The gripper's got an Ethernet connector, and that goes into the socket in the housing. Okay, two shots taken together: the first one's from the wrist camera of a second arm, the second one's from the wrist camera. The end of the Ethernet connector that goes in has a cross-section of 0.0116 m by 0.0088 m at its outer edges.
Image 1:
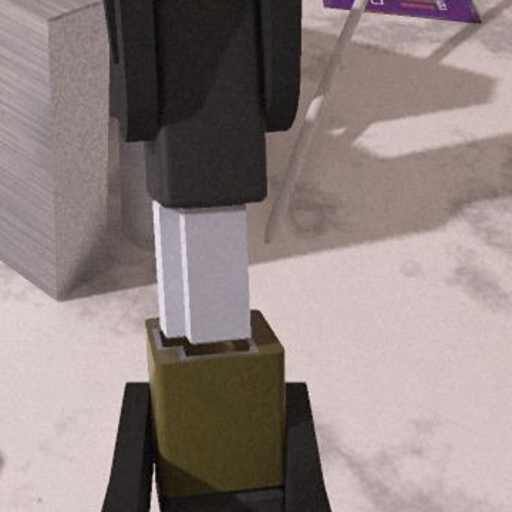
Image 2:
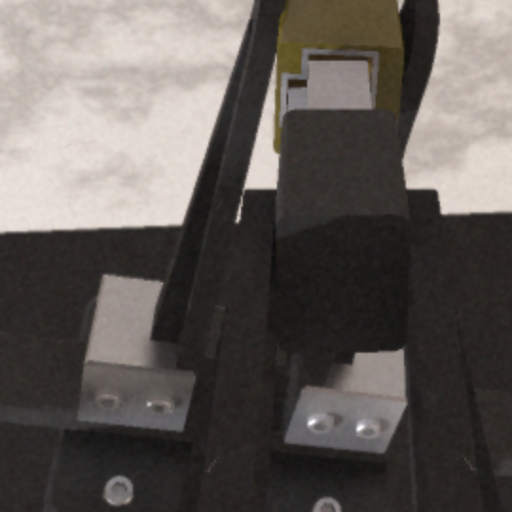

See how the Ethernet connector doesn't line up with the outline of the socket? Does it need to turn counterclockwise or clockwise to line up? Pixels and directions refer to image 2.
clockwise
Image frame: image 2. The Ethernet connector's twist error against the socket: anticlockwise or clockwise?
The twist error is anticlockwise.
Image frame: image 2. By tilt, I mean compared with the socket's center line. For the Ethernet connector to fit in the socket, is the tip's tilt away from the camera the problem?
Yes
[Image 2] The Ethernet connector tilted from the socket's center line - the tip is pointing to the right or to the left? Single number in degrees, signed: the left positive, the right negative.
+1
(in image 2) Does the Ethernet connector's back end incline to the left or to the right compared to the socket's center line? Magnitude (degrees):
right, 1 deg
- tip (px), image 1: (211, 329)
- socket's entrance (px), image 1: (211, 334)
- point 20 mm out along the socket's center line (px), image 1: (203, 161)
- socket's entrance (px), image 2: (337, 102)
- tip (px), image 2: (337, 106)
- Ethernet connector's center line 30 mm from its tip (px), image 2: (341, 248)
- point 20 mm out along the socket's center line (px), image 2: (338, 204)
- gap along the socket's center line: 0.7 mm
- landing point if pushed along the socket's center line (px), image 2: (337, 103)
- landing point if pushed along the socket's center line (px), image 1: (211, 334)
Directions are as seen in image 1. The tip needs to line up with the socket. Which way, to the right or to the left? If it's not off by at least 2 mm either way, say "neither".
neither
